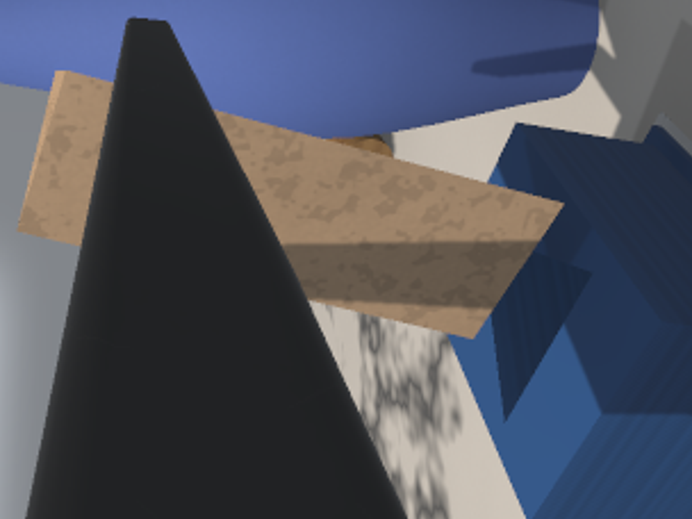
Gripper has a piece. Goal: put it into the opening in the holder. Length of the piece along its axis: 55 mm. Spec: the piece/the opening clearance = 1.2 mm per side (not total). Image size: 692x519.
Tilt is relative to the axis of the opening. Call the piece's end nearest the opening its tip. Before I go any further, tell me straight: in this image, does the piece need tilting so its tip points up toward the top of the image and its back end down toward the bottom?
Yes
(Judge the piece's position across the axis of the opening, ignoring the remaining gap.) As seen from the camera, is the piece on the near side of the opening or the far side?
near
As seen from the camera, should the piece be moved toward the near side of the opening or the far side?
far
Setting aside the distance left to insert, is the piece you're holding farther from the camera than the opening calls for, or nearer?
Nearer
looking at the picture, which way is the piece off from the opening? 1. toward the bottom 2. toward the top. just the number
2
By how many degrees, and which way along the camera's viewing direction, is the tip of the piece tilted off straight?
3° away from the camera
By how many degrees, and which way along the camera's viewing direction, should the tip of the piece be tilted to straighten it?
3° toward the camera
